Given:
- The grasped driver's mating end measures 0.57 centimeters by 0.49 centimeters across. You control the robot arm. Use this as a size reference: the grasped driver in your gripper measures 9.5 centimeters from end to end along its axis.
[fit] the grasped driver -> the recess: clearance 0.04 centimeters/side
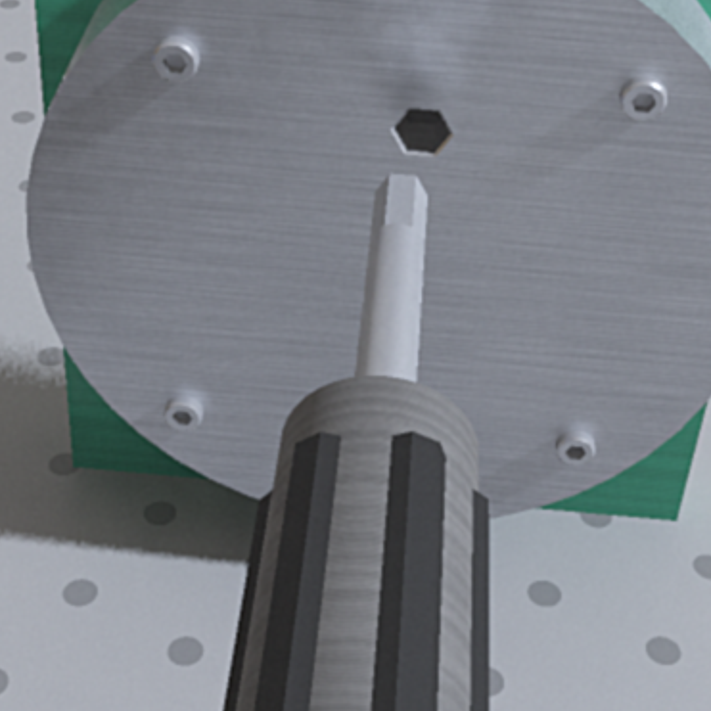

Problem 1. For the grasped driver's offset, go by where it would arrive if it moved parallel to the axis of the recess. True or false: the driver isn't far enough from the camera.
False
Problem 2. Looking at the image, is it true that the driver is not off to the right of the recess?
Yes
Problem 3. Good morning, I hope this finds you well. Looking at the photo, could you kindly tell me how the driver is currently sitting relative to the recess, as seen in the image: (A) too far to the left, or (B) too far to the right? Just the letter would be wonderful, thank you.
A
